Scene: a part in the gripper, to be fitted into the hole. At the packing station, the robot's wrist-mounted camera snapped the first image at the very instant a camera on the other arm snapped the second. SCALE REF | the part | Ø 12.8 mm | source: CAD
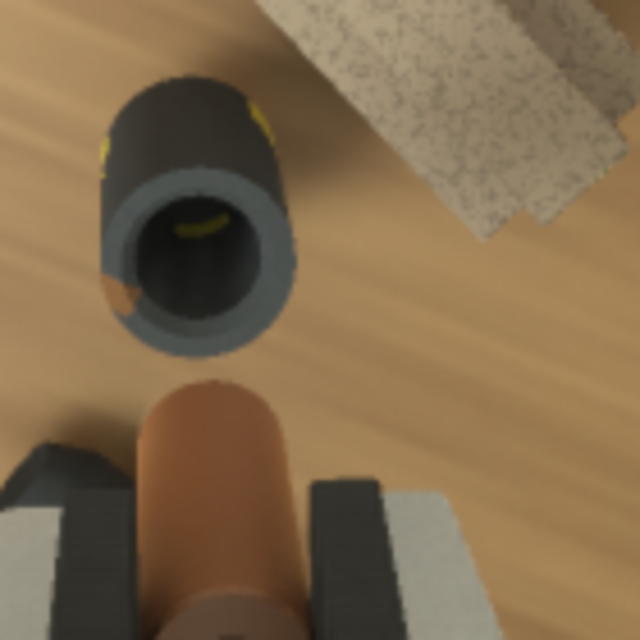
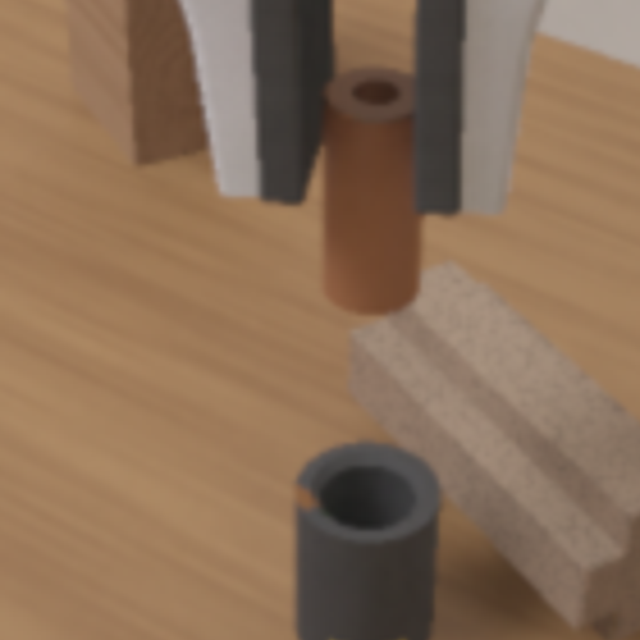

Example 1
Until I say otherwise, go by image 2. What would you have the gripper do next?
It's lined up and straight, so guide it straight in.
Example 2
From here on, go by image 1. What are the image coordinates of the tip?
(211, 451)
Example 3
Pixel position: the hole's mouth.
(198, 263)
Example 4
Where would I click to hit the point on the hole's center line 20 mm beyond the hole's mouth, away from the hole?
(206, 358)
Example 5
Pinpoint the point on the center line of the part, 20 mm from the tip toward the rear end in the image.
(223, 597)
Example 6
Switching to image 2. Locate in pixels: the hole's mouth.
(367, 490)
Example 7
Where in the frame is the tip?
(371, 285)
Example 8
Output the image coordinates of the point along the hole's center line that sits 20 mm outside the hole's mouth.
(371, 381)
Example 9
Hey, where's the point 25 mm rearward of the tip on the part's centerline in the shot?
(375, 120)
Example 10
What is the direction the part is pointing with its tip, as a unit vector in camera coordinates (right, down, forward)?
[-0.02, 0.77, 0.63]
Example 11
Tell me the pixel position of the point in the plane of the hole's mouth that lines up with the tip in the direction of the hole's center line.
(365, 489)
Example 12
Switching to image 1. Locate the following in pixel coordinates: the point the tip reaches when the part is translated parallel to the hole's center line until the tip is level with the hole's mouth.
(194, 263)
